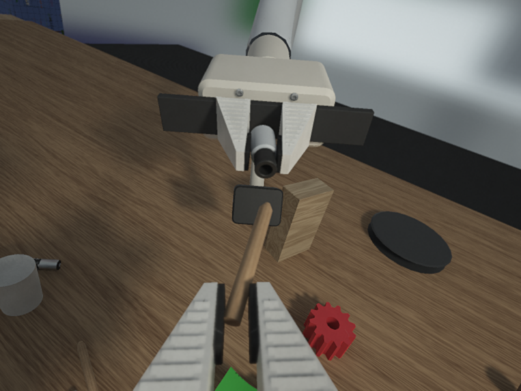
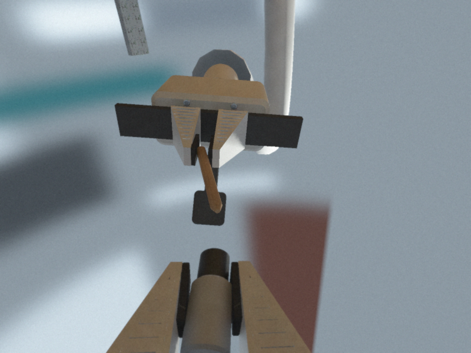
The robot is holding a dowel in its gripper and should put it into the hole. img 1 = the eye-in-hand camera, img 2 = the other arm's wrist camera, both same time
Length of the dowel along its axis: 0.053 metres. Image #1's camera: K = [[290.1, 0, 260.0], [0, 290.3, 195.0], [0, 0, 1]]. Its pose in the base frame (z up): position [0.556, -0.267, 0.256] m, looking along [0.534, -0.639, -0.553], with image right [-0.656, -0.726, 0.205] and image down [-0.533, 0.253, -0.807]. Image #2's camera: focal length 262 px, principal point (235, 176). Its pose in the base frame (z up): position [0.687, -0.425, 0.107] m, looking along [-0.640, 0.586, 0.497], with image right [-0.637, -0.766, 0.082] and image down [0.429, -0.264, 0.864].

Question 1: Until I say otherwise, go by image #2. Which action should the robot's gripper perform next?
Swing the dowel's back end 16° right, pivoting on its tip. Move the dowel 0.9 mm right and 1.3 mm closer to the camera. Then push it straight in.
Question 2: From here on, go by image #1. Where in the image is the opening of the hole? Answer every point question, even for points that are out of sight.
(265, 170)
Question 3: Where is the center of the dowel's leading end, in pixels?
(267, 204)
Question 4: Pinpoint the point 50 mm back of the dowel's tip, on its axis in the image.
(233, 313)
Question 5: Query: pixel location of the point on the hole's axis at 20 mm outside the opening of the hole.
(268, 196)
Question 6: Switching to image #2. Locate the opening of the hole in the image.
(215, 256)
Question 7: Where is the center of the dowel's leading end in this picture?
(217, 211)
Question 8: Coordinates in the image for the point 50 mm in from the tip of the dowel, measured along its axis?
(201, 152)
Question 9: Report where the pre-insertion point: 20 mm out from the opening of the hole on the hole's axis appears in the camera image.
(218, 219)
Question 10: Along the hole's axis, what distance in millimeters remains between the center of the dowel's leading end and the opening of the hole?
26.3 mm
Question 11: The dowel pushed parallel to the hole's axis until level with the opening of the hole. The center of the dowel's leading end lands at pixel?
(212, 258)
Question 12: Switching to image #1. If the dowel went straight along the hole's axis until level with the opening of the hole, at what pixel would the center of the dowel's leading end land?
(264, 168)
